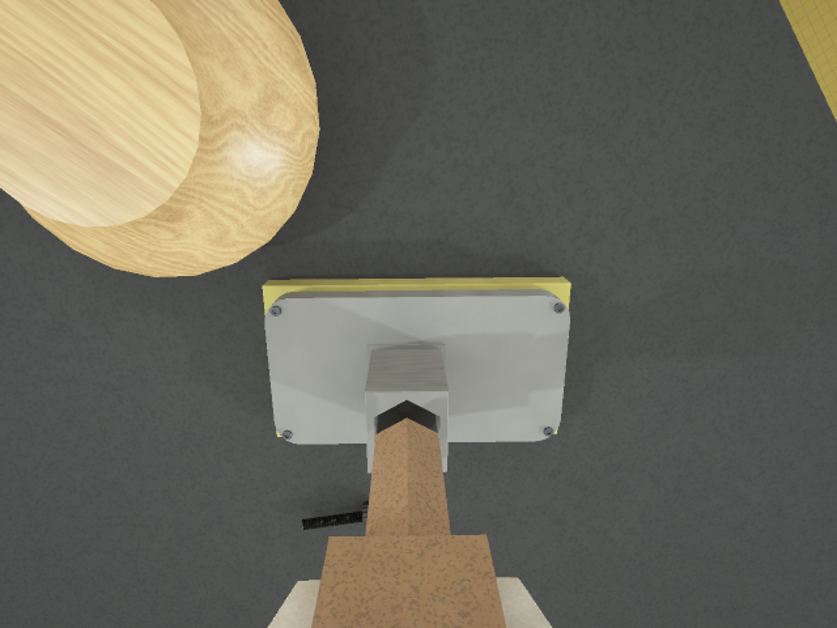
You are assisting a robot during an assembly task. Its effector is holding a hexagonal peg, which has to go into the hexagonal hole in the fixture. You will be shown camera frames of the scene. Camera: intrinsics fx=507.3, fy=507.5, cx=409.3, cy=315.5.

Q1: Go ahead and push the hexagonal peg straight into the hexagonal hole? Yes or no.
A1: Yes. It's lined up and straight, so push it straight in.

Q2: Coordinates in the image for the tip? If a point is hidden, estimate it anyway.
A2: (407, 448)

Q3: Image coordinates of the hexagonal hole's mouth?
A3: (407, 433)

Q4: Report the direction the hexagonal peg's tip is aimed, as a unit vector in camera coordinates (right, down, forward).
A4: [-0.01, -0.30, 0.95]

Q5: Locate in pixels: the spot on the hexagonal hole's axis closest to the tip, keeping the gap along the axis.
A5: (407, 448)

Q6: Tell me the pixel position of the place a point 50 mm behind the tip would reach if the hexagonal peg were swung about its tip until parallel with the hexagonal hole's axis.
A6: (408, 554)

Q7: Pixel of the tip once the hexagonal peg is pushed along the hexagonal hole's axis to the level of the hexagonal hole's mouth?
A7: (407, 433)
